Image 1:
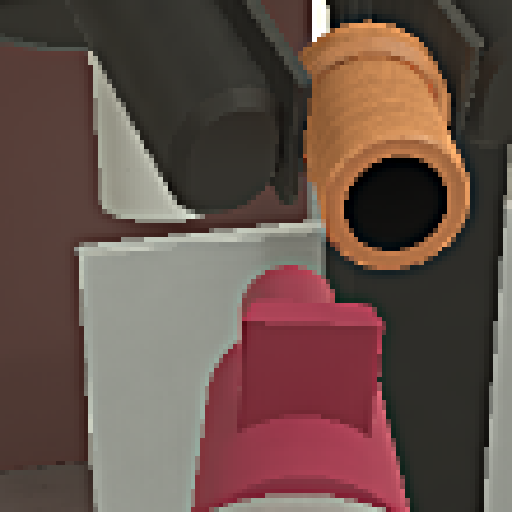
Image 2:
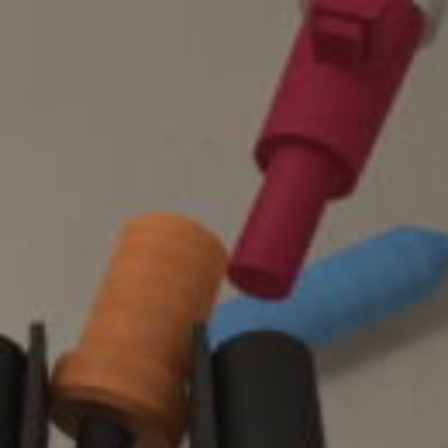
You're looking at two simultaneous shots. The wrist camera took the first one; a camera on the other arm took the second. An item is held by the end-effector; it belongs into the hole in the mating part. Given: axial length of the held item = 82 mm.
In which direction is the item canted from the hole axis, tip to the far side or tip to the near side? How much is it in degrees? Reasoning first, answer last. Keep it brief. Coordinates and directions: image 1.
If it were straight, the item would be seen about 29° from end-on
It's seen about 25° from end-on
Its back end leans 29 - 25 = 4° to the near side, so its tip points to the far side
Final answer: Far side, 4°
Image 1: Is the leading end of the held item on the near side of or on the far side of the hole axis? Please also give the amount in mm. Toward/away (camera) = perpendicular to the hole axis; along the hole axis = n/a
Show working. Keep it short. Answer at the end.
Image 1: tip at [288, 308], hole at [396, 204]
Image 2: tip at [257, 283], hole at [176, 245]
Let g be the gap along the axis, d the offset away from image 1's camera, and s the offset to the right in image 1
s ≈ -10.8 mm
In image 1 it looks 4.9 mm out along the axis: 0.45 g + 0.89 d + 0.08 s = 4.9
In image 2 it looks -0.9 mm out along the axis: 0.85 g - 0.52 d + 0.04 s = -0.9
Solving: g = 2.6 mm, d = 5.2 mm
Final answer: Far side, 5.2 mm
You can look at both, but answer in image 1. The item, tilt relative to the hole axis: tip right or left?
Right
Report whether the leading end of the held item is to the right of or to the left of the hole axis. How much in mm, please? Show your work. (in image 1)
Tip at [288, 308], hole at [396, 204]
Gap along the axis ≈ 2.6 mm
Pushed straight in, it lands at [285, 294]
Its miss has a component of 129.7 px left
Scale that way ≈ 11.96 px/mm
Offset = 129.7 / 11.96 = 10.8 mm
Final answer: Left, 10.8 mm
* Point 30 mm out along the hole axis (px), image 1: [461, 392]
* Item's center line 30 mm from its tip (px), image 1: [297, 492]
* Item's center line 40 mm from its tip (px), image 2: [365, 20]
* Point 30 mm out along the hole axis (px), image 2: [249, 44]
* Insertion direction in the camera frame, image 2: [-0.31, 0.87, -0.39]
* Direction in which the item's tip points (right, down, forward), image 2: [-0.38, 0.87, -0.32]
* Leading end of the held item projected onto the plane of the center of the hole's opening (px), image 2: [251, 301]
